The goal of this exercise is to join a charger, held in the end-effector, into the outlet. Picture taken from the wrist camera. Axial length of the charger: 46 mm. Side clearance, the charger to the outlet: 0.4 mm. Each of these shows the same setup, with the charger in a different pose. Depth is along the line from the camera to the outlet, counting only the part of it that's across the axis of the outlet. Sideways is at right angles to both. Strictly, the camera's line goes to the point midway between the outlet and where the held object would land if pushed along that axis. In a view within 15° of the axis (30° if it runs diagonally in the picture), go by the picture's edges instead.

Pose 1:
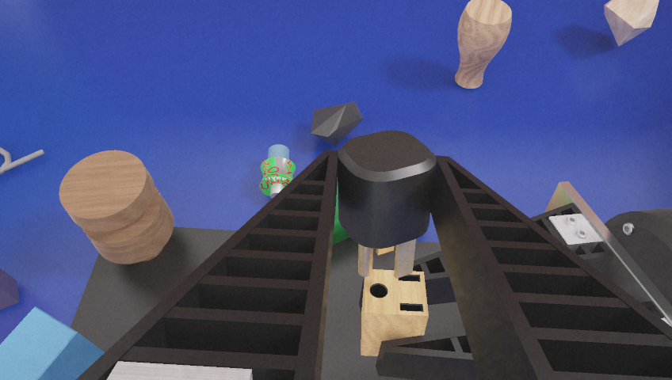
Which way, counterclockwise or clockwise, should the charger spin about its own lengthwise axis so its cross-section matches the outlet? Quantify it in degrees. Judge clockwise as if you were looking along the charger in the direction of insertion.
27° clockwise
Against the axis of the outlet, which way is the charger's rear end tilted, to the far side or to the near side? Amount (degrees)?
6° to the far side
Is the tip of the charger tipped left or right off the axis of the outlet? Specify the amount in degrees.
3° right
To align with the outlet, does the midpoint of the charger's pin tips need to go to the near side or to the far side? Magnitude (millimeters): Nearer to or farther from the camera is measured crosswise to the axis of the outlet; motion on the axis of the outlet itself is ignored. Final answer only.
1.6 mm to the near side
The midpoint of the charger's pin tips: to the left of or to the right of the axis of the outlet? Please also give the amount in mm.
6.2 mm left
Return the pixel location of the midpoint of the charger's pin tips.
(380, 267)
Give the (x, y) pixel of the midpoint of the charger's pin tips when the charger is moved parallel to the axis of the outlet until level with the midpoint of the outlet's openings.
(378, 284)

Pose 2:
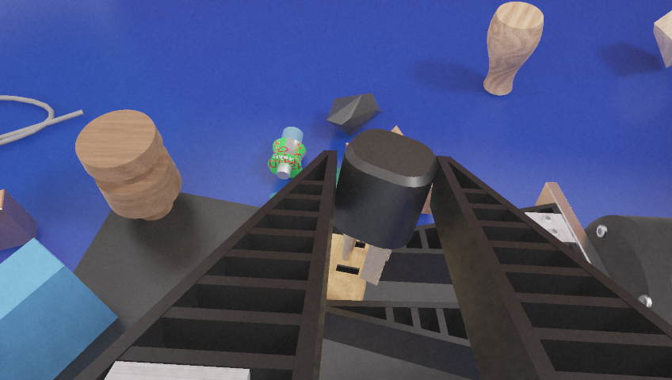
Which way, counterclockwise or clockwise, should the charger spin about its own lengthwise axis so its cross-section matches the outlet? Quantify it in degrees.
9° counterclockwise
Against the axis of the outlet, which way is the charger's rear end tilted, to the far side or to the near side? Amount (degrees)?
3° to the far side
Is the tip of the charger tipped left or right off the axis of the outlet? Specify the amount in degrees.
8° left
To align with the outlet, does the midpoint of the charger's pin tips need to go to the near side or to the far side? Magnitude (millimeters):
5.6 mm to the far side
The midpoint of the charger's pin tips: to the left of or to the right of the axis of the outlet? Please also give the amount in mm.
8.4 mm right
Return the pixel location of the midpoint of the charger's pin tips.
(360, 263)
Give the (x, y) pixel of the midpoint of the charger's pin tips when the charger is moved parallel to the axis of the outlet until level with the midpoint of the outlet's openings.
(359, 267)

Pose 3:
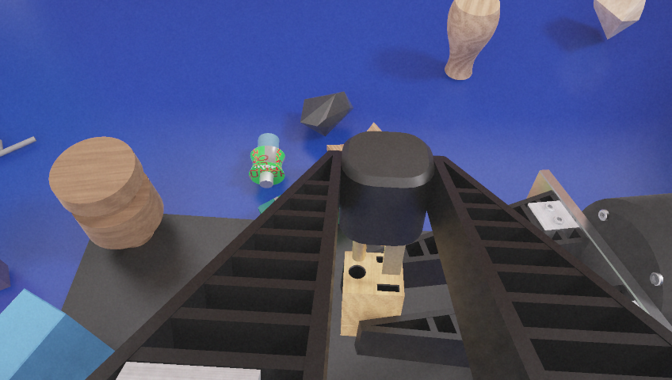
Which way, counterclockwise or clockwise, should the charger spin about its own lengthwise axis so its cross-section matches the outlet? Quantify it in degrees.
0°
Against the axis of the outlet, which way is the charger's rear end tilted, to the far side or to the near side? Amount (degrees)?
0°
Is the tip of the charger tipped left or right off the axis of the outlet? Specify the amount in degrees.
0°
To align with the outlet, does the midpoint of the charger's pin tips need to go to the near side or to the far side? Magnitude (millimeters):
0.0 mm
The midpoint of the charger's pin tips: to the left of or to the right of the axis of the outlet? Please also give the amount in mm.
0.0 mm
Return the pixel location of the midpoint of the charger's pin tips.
(375, 258)
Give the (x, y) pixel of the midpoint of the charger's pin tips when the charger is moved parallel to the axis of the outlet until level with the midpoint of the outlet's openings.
(373, 272)

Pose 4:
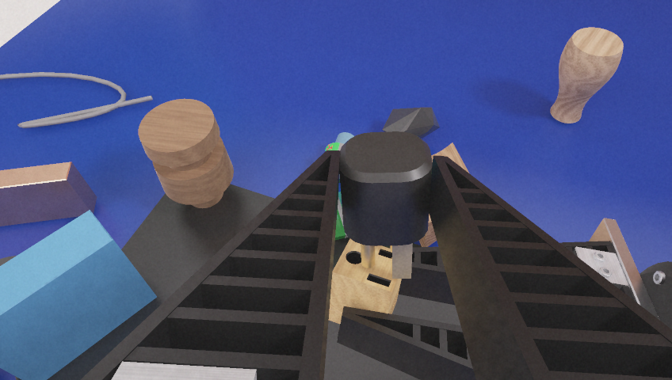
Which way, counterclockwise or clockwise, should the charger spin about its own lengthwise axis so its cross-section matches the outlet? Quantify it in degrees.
19° clockwise
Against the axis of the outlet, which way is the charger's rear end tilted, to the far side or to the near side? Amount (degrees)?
0°
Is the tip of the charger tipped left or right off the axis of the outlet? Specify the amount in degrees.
7° right
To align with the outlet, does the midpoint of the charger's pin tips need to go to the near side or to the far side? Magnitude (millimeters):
1.0 mm to the far side
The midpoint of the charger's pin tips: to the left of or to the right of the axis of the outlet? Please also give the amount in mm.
5.2 mm right
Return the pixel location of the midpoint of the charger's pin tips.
(385, 263)
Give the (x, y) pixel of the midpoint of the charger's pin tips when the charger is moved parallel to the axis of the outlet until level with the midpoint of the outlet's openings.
(384, 267)

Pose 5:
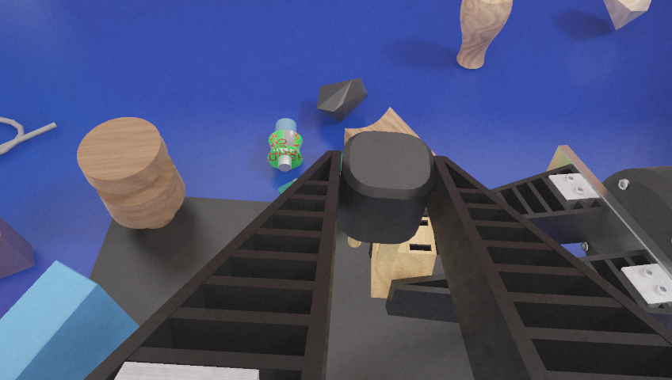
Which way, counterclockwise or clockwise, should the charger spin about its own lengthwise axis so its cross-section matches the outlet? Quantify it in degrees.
1° clockwise
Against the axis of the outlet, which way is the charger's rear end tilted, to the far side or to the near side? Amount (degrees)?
11° to the near side
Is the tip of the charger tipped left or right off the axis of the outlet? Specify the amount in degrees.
4° left
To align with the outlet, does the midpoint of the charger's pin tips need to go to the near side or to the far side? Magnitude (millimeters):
9.1 mm to the far side
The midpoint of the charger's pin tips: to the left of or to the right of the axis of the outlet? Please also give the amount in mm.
12.0 mm left
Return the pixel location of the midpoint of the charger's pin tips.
(370, 243)
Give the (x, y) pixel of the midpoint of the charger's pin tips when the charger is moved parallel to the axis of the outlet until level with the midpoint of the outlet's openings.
(370, 246)

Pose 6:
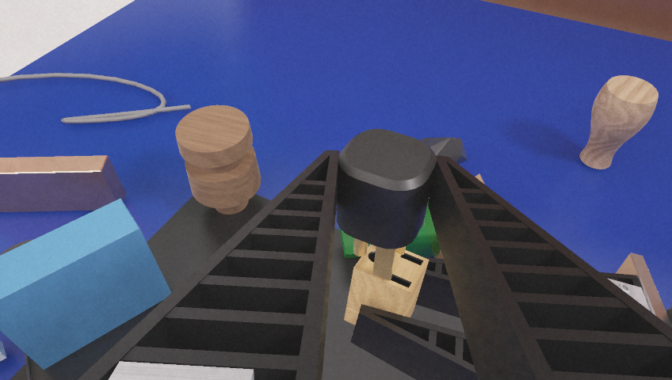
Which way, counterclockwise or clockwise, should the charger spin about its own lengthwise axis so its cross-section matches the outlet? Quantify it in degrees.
1° clockwise
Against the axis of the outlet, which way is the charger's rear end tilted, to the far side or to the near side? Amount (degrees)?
8° to the near side
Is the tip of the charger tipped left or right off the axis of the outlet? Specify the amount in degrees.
3° right
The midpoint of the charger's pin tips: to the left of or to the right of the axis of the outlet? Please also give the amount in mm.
6.1 mm left
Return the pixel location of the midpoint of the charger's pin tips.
(375, 258)
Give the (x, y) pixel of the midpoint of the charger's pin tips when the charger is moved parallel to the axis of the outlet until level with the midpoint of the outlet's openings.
(374, 261)

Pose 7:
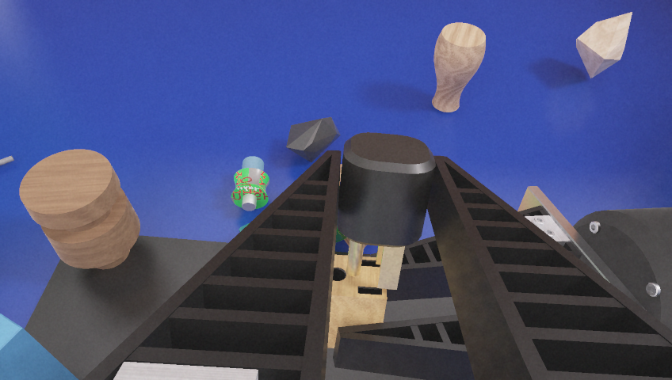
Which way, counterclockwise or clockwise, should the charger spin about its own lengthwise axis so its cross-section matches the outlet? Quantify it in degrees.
0°
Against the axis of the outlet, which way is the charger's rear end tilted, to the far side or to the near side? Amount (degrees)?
8° to the far side
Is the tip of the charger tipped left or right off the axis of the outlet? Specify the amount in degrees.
1° left
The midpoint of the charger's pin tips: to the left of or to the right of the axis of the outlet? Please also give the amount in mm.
5.3 mm right
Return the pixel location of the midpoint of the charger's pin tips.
(370, 274)
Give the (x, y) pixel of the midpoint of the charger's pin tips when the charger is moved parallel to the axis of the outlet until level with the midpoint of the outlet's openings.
(370, 277)

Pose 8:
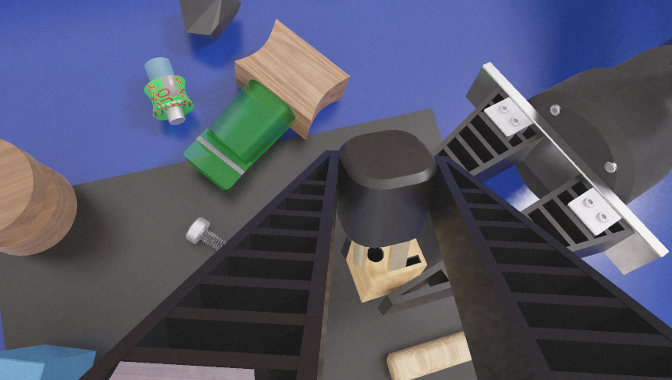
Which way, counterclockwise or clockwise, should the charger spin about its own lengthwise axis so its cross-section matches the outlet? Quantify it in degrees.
2° counterclockwise
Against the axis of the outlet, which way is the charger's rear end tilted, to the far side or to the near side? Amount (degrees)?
17° to the far side
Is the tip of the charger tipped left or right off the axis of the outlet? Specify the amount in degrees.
12° right
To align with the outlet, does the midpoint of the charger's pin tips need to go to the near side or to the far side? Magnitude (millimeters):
7.1 mm to the far side
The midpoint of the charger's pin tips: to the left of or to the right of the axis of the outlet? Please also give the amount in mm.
3.4 mm left
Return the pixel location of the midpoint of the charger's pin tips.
(375, 258)
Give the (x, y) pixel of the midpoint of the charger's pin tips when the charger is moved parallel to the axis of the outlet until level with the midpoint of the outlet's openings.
(373, 261)
